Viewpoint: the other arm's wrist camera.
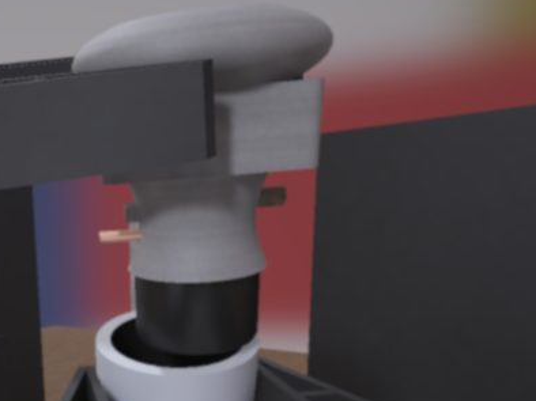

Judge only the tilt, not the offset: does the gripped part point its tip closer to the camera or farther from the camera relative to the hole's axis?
closer
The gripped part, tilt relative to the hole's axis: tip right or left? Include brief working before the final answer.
Tip at [195, 334]
50 mm back along its center line: [196, 91]
If it were straight, that would be at [207, 91]
The difference has a component of 10.6 px left
At about 5.41 px/mm, that's 10.6 / 5.41 = 2.0 mm
Its rear end leans asin(2.0 / 50) = 2° that way, so its tip points right
Answer: right
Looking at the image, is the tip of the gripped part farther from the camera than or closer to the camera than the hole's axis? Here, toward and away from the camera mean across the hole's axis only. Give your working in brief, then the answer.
Tip at [195, 334], hole at [175, 337]
Gap along the axis ≈ 1.6 mm
Pushed straight in, it lands at [195, 340]
Its miss has a component of 3.0 px closer to the camera
Scale that way ≈ 1.89 px/mm
Offset = 3.0 / 1.89 = 1.6 mm
Answer: closer
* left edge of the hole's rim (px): [110, 335]
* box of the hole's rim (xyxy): [110, 311, 243, 368]
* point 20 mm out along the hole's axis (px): [178, 253]
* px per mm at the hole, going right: 4.4
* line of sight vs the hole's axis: 65°
